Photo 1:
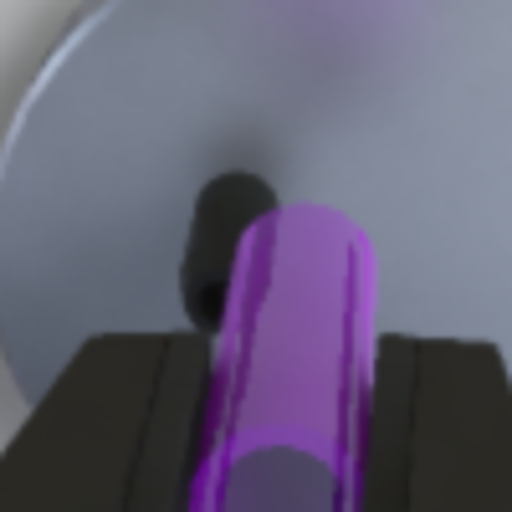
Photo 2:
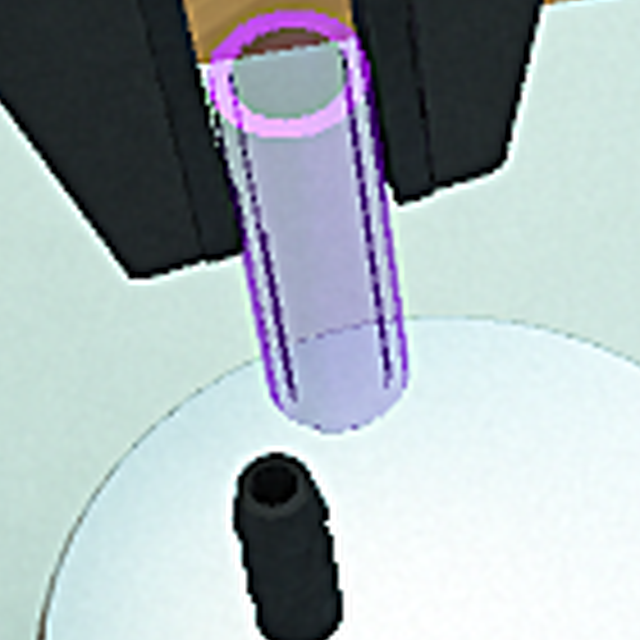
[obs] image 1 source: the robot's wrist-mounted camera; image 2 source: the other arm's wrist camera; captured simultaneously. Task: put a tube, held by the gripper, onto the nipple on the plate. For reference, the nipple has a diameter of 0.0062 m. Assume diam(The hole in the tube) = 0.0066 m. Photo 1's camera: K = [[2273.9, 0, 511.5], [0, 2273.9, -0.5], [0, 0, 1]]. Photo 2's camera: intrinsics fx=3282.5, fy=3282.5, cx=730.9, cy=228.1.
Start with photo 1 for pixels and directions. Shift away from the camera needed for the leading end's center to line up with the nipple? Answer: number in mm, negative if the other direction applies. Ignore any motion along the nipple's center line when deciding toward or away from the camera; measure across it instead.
5.0
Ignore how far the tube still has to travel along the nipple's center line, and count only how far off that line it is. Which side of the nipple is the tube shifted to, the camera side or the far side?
The camera side, 5.0 mm.
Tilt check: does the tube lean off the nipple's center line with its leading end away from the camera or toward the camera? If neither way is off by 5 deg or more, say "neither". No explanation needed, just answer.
neither
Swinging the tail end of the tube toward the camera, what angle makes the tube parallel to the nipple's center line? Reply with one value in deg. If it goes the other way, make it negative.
0
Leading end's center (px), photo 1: [305, 267]
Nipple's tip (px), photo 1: [220, 302]
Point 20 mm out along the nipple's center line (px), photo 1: [192, 446]
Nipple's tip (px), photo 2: [273, 485]
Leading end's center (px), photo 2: [338, 373]
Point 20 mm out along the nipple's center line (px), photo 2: [237, 304]
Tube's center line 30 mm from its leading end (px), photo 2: [289, 76]
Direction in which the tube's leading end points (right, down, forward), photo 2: [-0.01, 0.59, 0.81]
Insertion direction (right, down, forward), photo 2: [-0.01, 0.59, 0.81]
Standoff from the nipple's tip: 3.8 mm
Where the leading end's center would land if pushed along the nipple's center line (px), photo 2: [343, 406]
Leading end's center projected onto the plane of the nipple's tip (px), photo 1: [308, 244]
